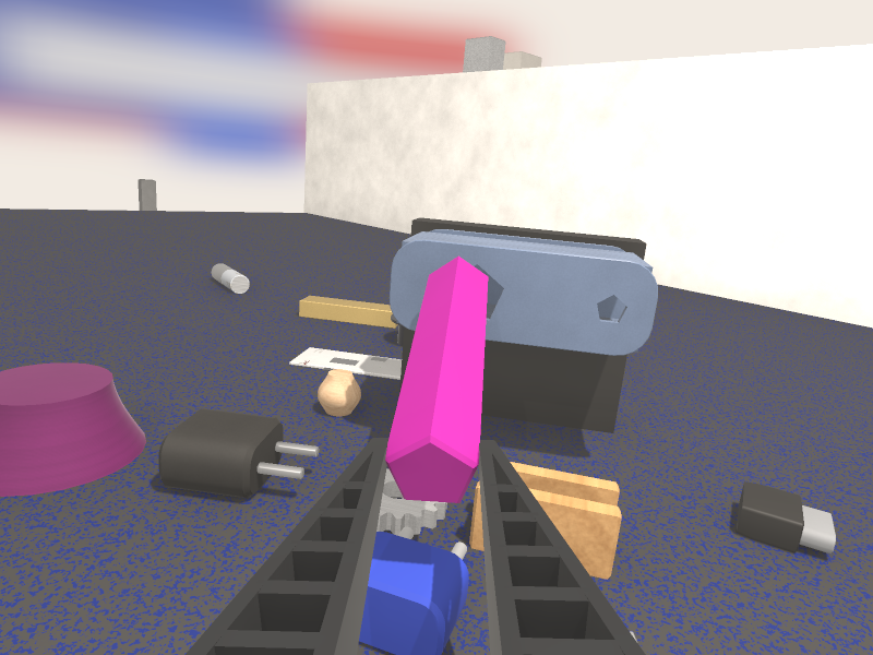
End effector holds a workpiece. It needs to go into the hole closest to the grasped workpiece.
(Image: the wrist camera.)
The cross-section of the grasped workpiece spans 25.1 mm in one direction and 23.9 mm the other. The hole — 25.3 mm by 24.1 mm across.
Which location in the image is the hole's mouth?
(474, 294)
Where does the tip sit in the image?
(458, 283)
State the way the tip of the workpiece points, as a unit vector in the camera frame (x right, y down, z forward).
[0.10, -0.51, 0.85]
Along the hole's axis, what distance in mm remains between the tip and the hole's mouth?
Unclear from nearly end-on: probably 0 to 20 mm. A side view would help.
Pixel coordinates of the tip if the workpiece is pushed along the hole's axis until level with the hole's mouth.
(459, 281)
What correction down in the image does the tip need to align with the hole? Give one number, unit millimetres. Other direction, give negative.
5.6
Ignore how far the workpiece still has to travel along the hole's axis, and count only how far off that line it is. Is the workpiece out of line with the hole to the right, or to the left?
left
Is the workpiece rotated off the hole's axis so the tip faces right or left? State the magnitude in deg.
left, 2.8°
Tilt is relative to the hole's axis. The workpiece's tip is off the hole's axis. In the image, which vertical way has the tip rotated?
Up
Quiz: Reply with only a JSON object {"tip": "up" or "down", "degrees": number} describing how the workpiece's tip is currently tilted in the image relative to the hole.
{"tip": "up", "degrees": 16.7}
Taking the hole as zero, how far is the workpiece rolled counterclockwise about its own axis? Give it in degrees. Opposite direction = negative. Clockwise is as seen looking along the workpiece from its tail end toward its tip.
3.5
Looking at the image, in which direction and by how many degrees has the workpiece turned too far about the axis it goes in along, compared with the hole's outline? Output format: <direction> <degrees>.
counterclockwise 3.5
